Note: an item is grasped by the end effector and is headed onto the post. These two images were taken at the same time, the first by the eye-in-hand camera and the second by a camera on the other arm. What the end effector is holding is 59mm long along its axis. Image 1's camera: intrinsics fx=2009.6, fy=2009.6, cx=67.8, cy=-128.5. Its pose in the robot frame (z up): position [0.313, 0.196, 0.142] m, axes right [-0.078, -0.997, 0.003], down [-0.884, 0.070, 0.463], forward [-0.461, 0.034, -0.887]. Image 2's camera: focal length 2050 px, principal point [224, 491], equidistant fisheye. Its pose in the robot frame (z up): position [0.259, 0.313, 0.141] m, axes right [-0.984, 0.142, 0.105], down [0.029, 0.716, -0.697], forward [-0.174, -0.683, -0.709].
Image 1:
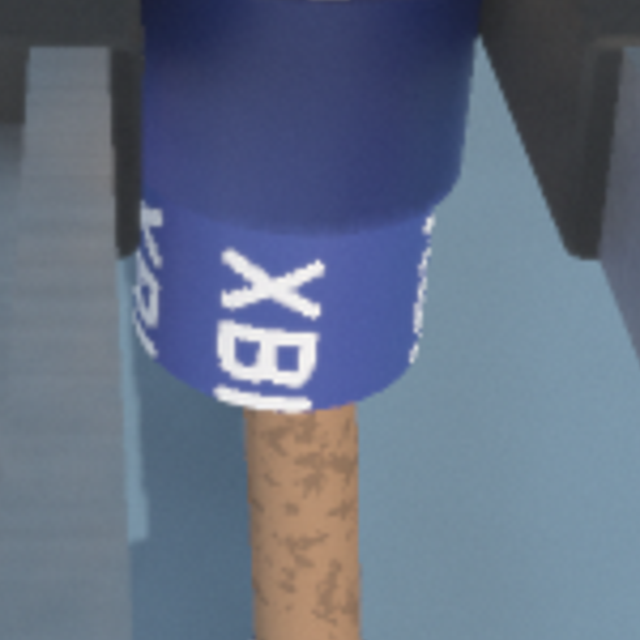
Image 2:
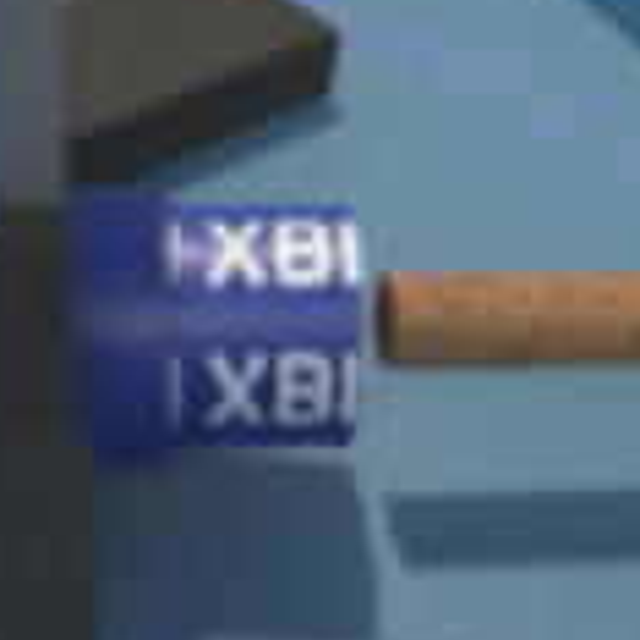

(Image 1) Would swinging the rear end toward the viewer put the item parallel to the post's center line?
yes
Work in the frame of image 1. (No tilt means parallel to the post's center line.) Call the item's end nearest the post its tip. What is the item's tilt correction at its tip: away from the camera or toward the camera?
The tip needs 5° away from the camera.
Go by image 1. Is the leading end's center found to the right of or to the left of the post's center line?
left
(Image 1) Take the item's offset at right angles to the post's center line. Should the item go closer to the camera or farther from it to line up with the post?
Farther
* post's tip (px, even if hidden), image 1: [298, 353]
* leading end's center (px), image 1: [275, 323]
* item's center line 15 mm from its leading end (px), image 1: [290, 139]
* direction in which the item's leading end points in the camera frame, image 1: [-0.03, 0.92, 0.39]
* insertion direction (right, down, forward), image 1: [0.08, 0.88, 0.46]
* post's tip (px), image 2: [384, 321]
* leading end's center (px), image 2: [348, 326]
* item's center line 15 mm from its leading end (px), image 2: [167, 327]
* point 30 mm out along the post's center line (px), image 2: [28, 326]
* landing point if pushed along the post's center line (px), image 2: [390, 326]
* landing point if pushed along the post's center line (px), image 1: [276, 362]
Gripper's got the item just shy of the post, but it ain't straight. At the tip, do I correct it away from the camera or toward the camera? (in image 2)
Away
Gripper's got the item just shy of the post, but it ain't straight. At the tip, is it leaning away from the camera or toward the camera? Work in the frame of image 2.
Toward
